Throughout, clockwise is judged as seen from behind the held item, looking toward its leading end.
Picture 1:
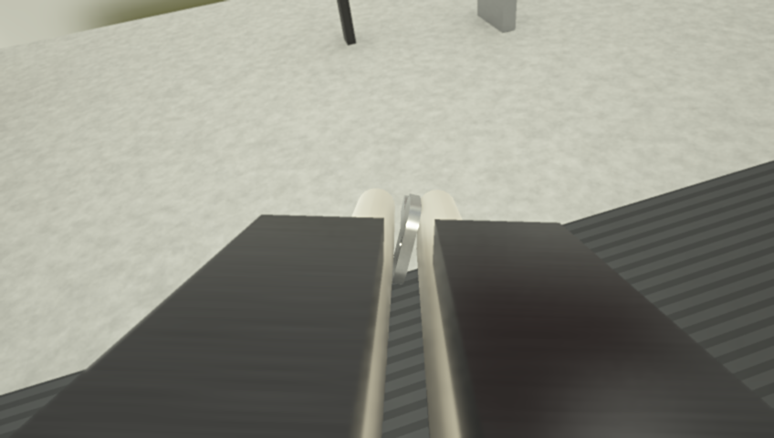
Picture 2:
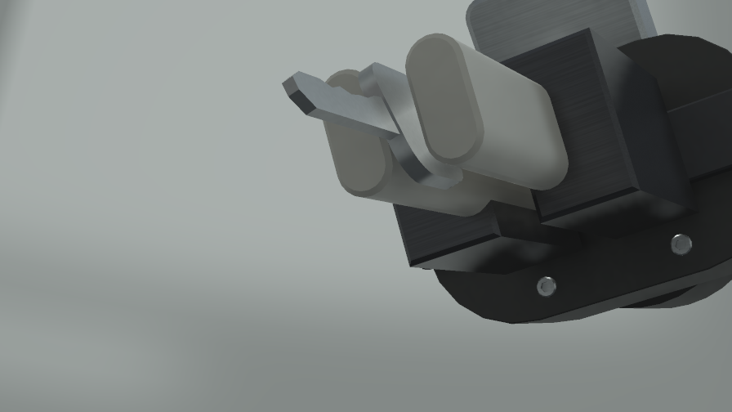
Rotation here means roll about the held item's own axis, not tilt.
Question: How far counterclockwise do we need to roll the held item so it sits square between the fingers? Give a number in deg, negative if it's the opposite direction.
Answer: +12

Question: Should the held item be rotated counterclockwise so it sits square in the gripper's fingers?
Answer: yes
